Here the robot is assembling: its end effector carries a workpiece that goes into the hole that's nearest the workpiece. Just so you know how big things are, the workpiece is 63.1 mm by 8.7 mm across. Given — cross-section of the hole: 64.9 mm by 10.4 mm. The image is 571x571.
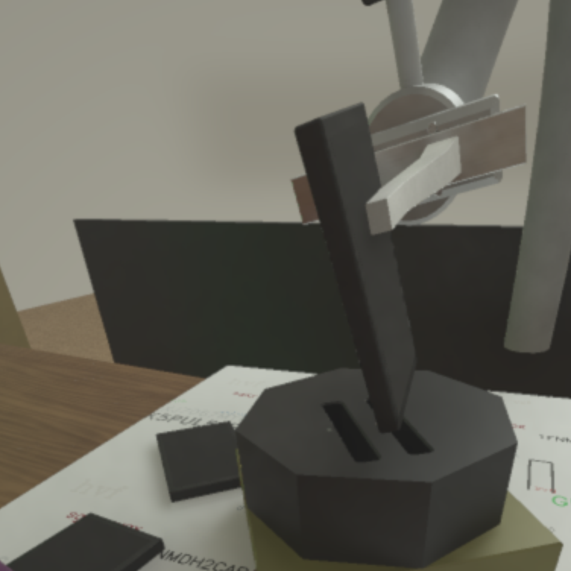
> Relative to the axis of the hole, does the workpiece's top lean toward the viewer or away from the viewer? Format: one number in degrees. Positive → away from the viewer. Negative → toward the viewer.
-6

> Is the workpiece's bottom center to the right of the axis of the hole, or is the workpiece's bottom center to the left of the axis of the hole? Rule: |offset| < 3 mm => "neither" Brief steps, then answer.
Bottom at (400, 394), hole at (395, 422)
Gap along the axis ≈ 16.5 mm
Pushed straight in, it lands at (398, 428)
Its miss has a component of 3.0 px to the right
Scale that way ≈ 2.14 px/mm
Offset = 3.0 / 2.14 = 1.4 mm
Final answer: neither

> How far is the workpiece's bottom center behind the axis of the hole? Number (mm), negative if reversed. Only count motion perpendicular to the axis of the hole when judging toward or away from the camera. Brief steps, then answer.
Bottom at (400, 394), hole at (395, 422)
Gap along the axis ≈ 16.5 mm
Pushed straight in, it lands at (398, 428)
Its miss has a component of 6.4 px toward the viewer
Scale that way ≈ 0.9 px/mm
Offset = 6.4 / 0.9 = 7.1 mm
Final answer: -7.1

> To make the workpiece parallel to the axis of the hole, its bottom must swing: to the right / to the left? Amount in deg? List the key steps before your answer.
Bottom at (400, 394)
50 mm back along its center line: (372, 277)
If it were straight, that would be at (407, 269)
The difference has a component of 34.5 px to the left
At about 2.62 px/mm, that's 34.5 / 2.62 = 13.2 mm
Its top leans asin(13.2 / 50) = 15° that way, so its bottom points to the right
Final answer: 15 degrees left

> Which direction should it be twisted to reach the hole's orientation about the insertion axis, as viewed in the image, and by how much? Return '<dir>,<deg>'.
counterclockwise,29
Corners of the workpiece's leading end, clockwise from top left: (401, 364), (416, 361), (398, 431), (381, 433)
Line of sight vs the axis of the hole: 66 degrees
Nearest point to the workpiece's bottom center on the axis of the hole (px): (397, 388)
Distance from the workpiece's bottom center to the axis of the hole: 7.3 mm
